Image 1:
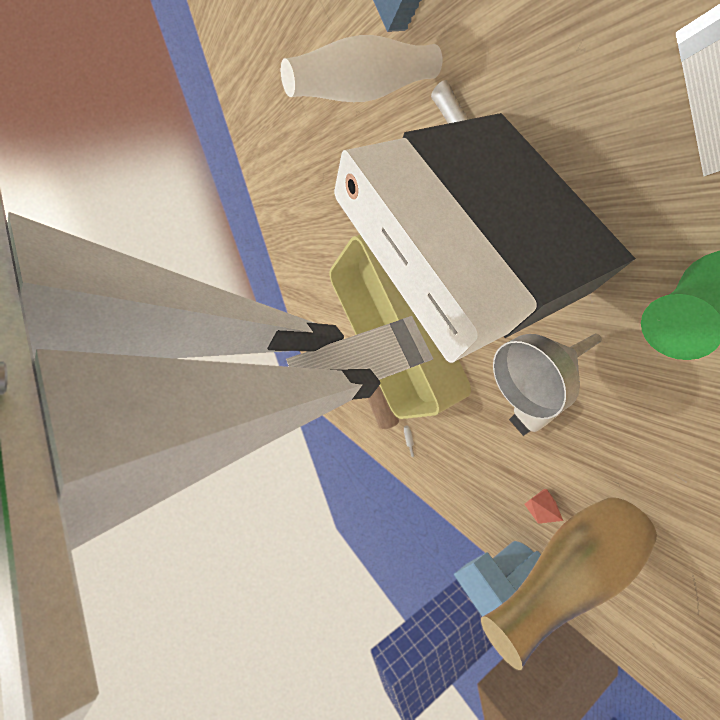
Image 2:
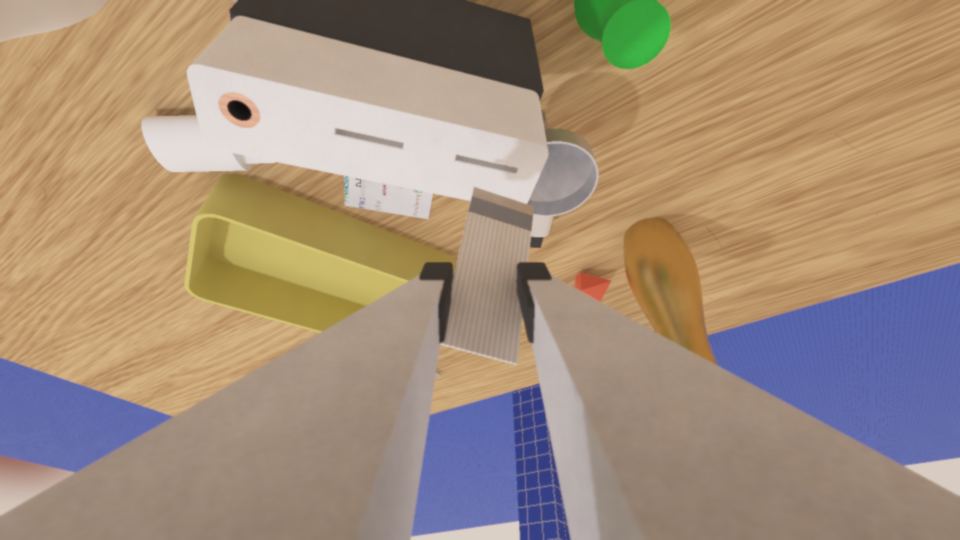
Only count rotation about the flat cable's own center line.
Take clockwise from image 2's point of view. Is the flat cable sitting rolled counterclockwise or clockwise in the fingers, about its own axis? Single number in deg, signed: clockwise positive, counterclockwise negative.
+16.8
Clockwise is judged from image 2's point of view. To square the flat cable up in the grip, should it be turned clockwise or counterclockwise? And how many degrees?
Counterclockwise, 16.8 degrees
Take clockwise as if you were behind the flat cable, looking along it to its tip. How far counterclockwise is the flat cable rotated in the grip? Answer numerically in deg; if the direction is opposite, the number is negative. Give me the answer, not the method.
-16.8
